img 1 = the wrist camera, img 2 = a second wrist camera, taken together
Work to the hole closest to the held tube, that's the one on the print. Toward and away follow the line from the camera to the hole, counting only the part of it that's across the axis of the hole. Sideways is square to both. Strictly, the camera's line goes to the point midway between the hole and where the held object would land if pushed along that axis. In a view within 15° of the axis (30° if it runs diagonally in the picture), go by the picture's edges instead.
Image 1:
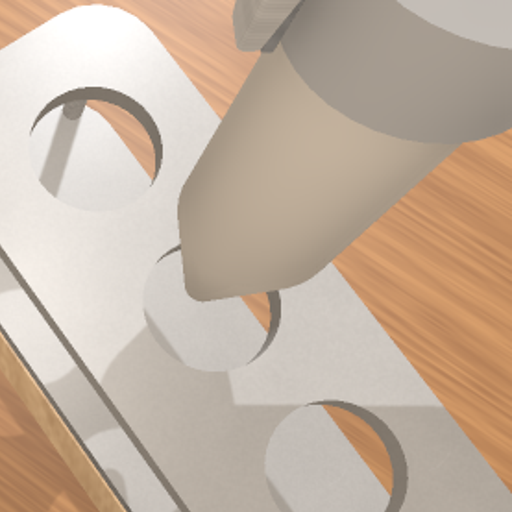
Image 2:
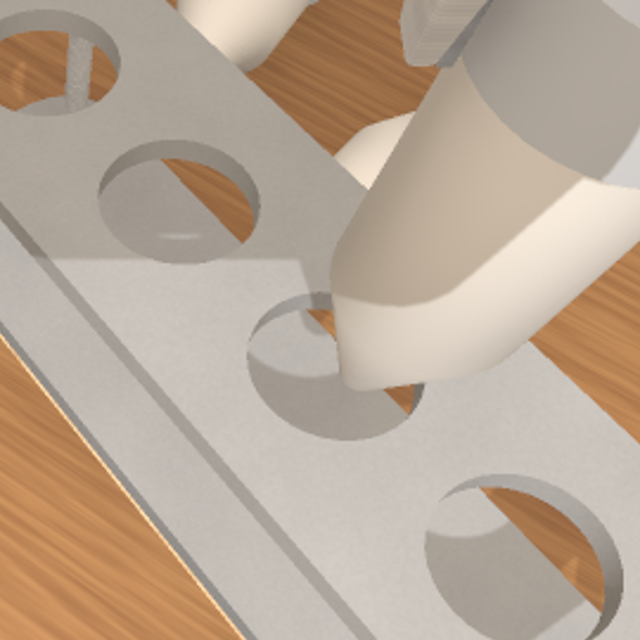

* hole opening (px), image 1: [212, 304]
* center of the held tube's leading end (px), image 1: [201, 286]
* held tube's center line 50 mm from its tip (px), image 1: [368, 81]
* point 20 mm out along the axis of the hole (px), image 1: [264, 261]
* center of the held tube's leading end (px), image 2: [360, 371]
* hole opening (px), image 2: [335, 363]
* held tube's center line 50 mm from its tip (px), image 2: [576, 111]
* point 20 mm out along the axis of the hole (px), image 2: [389, 271]
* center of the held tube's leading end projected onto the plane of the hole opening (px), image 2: [356, 379]
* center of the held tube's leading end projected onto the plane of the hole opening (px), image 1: [197, 290]

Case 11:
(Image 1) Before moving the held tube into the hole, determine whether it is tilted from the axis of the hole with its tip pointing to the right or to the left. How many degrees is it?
0 degrees

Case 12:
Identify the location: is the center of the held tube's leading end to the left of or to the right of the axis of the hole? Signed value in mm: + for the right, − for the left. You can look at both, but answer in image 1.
-2.6

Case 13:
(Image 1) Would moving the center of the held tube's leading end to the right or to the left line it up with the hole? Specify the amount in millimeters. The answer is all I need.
right, 2.6 mm

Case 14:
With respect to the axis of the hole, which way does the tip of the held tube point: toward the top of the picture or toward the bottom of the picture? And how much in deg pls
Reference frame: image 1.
down, 7 degrees

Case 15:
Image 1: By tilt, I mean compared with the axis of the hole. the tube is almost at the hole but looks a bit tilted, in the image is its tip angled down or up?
its tip is angled down.

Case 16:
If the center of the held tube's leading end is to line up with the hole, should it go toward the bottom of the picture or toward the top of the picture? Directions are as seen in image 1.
down

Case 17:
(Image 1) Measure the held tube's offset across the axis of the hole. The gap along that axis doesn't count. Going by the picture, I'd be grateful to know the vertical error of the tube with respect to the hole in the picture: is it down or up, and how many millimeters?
Up, 2.7 mm

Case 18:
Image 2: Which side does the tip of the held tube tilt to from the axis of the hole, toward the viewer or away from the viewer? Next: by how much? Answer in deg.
away, 6 degrees

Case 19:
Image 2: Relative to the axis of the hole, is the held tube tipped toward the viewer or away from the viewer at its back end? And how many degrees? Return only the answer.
toward, 6 degrees

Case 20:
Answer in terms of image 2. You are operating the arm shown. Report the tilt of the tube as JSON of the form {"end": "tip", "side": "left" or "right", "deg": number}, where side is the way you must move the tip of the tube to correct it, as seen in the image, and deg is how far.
{"end": "tip", "side": "right", "deg": 4}

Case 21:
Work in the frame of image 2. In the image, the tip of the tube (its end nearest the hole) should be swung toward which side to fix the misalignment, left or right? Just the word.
right
